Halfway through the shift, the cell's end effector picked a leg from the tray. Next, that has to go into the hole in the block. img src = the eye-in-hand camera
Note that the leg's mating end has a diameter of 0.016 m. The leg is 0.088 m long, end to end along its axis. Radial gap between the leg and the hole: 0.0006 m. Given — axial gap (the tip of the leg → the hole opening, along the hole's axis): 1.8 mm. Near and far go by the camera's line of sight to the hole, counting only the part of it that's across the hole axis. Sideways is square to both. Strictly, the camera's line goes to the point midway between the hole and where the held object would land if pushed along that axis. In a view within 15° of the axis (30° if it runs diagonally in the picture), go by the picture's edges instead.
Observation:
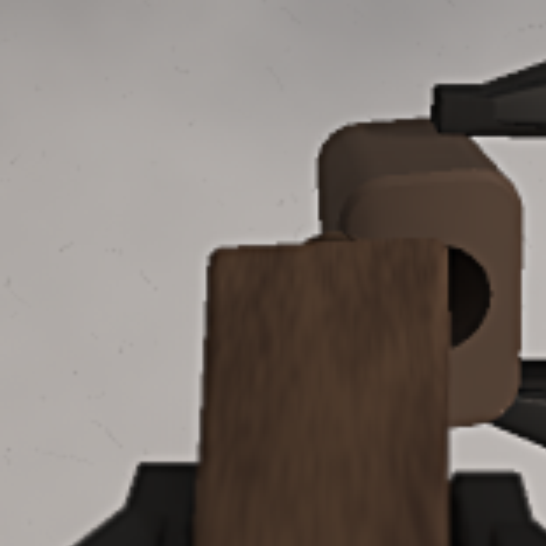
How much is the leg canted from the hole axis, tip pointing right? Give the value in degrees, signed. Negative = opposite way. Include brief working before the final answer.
Tip at [333, 282]
50 mm back along its center line: [329, 460]
If it were straight, that would be at [386, 457]
The difference has a component of 53.4 px left
At about 9.68 px/mm, that's 53.4 / 9.68 = 5.5 mm
Its rear end leans asin(5.5 / 50) = 6° that way, so its tip points right
Answer: +6
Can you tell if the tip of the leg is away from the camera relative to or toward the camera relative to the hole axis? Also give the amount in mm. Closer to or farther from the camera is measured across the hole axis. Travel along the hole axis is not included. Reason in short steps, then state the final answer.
Tip at [333, 282], hole at [433, 299]
Gap along the axis ≈ 1.8 mm
Pushed straight in, it lands at [332, 278]
Its miss has a component of 58.2 px toward the camera
Scale that way ≈ 6.27 px/mm
Offset = 58.2 / 6.27 = 9.3 mm
Answer: toward, 9.3 mm
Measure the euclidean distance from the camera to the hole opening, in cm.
16.7 cm
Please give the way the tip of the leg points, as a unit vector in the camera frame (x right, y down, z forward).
[0.03, -0.41, 0.91]
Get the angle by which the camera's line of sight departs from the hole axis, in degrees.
25°
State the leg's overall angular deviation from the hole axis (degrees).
7°
